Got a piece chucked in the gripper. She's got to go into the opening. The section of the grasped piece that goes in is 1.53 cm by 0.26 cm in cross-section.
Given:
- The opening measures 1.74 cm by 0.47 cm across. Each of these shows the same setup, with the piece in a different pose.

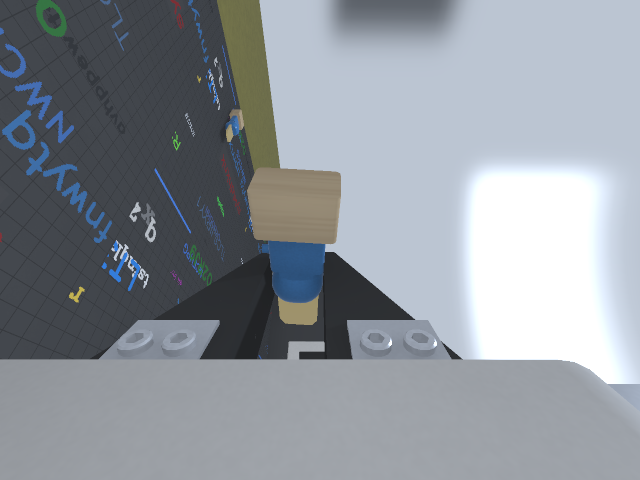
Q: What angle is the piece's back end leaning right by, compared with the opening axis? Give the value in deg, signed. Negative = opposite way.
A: +2
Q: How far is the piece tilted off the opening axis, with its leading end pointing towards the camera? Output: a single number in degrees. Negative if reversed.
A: -1
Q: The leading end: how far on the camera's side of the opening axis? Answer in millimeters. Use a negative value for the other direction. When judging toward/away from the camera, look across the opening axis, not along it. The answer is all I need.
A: +0.2
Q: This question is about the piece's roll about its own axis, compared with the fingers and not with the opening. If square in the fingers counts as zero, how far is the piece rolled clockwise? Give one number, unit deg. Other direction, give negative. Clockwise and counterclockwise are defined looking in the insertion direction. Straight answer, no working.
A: +3
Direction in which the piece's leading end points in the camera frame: [-0.04, 0.75, 0.66]

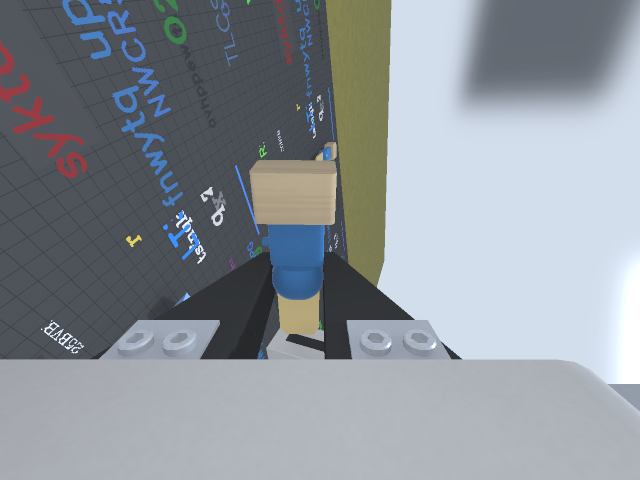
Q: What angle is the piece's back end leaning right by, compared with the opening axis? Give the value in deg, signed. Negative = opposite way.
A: +3
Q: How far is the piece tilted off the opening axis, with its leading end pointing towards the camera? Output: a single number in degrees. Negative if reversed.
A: -1
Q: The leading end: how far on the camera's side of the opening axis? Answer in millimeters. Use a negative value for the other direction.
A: -1.4
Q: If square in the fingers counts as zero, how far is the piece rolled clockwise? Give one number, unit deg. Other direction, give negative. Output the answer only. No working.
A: 0
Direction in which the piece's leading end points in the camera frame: [-0.01, 0.87, 0.49]

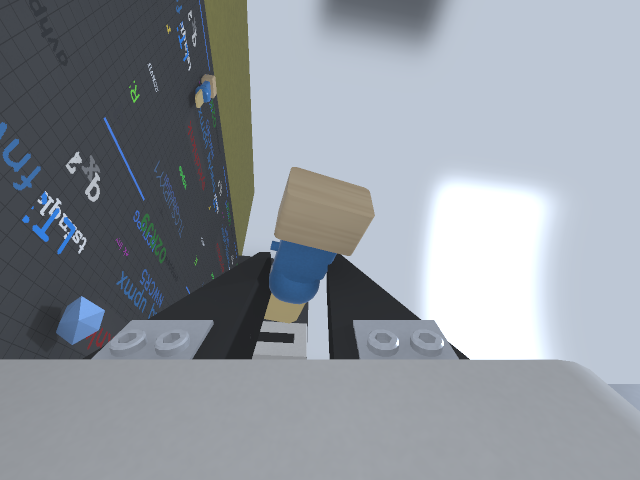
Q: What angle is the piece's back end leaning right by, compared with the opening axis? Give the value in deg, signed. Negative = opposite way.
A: +10
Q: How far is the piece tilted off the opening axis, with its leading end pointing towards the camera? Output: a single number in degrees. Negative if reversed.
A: -2
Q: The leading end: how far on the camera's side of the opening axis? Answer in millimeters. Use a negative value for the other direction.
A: -1.8
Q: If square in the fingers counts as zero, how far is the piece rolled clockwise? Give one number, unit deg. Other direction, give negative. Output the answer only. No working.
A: +1
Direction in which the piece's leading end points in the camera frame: [-0.32, 0.69, 0.65]

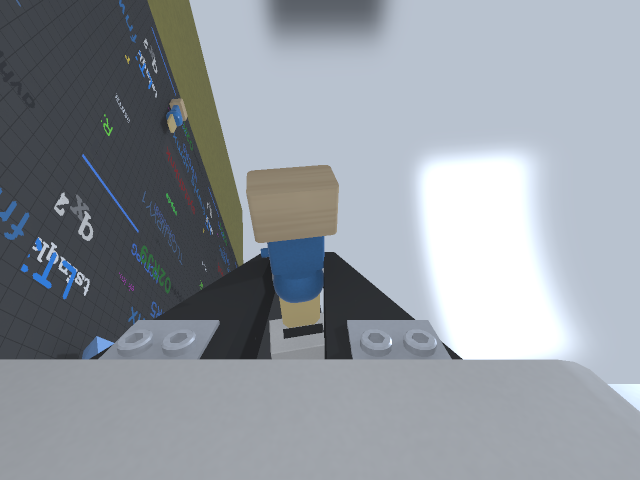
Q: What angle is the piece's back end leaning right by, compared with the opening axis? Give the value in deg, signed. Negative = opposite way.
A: 0
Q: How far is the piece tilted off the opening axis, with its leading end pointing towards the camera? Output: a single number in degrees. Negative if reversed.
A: 0
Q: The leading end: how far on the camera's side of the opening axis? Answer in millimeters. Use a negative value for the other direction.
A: -0.2
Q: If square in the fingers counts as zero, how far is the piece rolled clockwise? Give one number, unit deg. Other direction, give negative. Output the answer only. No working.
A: -10
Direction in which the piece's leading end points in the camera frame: [0.00, 0.77, 0.64]

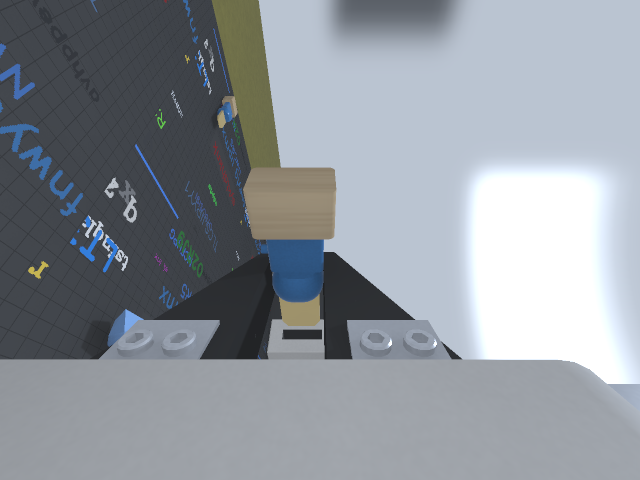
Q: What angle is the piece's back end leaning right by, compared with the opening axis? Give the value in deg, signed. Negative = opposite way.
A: 0
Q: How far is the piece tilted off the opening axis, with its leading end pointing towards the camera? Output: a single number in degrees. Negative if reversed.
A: 0
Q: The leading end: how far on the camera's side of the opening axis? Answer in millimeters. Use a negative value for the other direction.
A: 0.0
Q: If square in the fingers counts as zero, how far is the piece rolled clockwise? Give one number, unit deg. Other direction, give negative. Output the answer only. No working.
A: 0
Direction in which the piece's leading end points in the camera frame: [0.00, 0.77, 0.64]

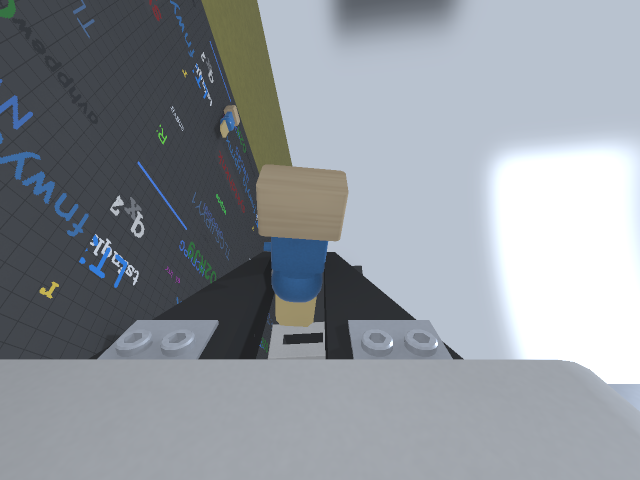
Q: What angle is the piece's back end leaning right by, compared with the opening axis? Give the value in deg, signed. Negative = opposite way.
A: +11
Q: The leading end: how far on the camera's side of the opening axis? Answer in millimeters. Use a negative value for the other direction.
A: -2.9
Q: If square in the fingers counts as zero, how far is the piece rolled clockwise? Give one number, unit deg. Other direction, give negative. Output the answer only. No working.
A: 0
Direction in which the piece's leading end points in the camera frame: [-0.09, 0.77, 0.63]

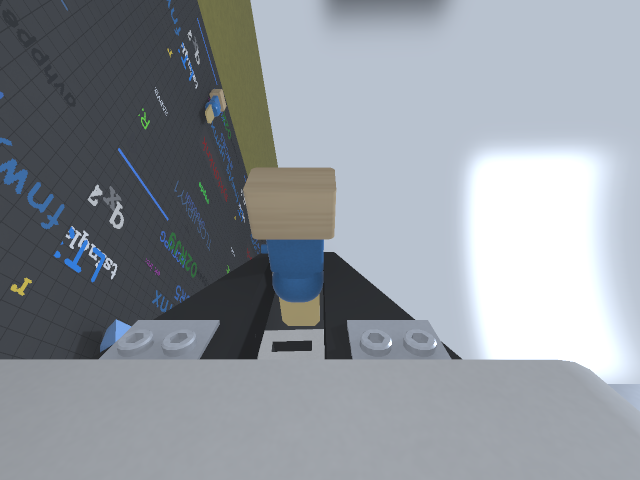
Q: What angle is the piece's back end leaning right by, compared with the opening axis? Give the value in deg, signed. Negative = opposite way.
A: +1
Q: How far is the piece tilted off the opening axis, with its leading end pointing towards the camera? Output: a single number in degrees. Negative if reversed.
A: +2
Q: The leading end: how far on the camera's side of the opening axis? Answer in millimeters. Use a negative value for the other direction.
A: -3.3
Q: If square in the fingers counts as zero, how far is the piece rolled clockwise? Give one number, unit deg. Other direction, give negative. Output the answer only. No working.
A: 0
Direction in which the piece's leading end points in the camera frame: [0.00, 0.77, 0.64]

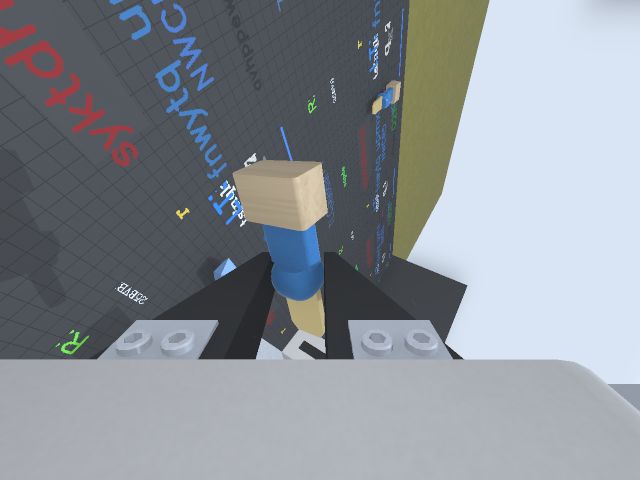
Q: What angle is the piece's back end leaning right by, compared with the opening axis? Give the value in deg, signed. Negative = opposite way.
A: -3
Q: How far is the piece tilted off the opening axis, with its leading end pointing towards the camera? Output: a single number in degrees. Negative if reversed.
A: +15
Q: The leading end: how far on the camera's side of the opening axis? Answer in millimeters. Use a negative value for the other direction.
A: +1.3
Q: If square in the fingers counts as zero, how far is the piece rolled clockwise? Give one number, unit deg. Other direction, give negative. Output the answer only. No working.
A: +32
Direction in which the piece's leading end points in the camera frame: [0.13, 0.86, 0.50]
